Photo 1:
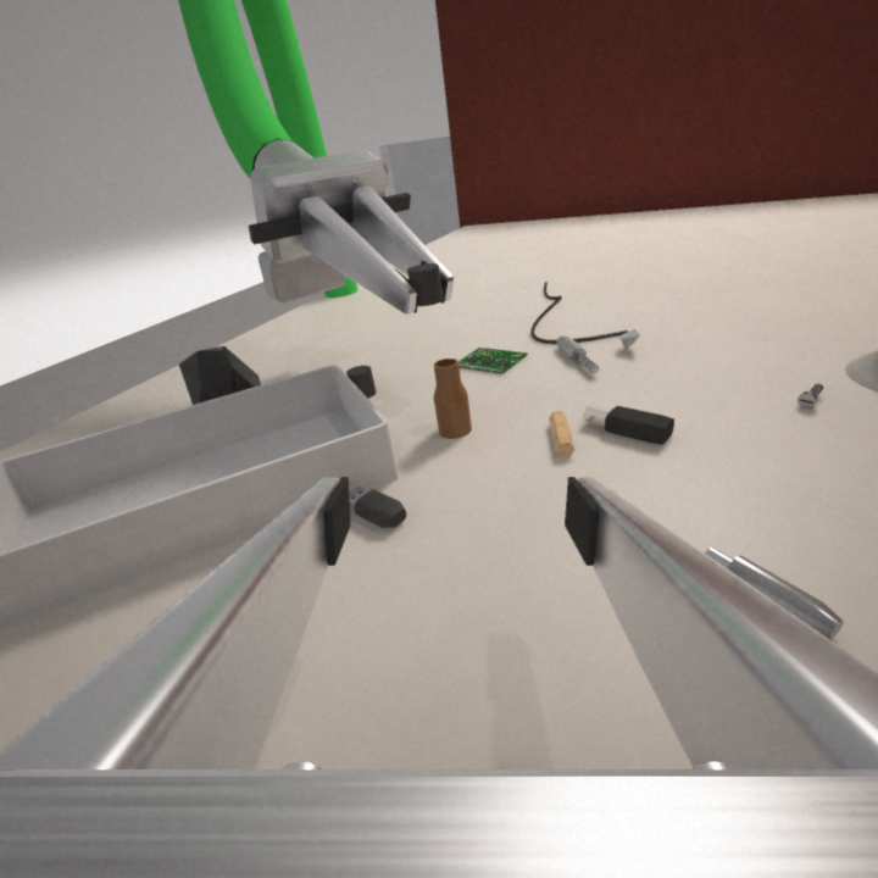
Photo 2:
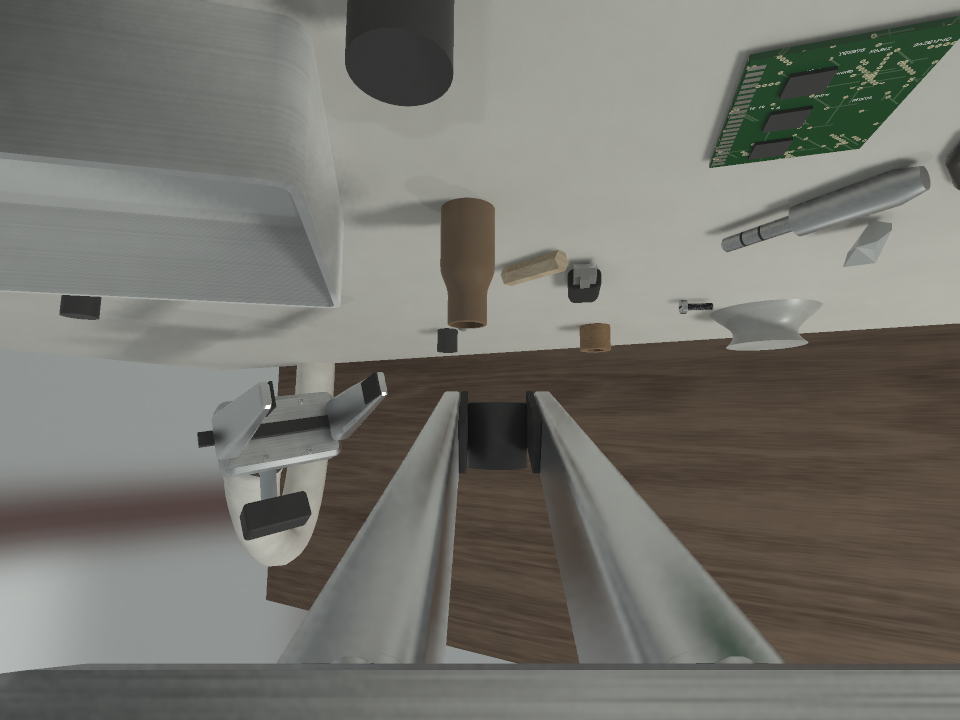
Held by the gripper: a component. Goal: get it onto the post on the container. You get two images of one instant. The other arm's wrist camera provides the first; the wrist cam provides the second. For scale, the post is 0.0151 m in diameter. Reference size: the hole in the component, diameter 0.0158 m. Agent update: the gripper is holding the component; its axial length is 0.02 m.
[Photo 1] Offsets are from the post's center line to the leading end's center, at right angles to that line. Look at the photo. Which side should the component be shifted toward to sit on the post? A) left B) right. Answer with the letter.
B

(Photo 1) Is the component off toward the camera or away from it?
away

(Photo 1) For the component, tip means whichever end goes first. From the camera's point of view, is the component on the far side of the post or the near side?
The far side
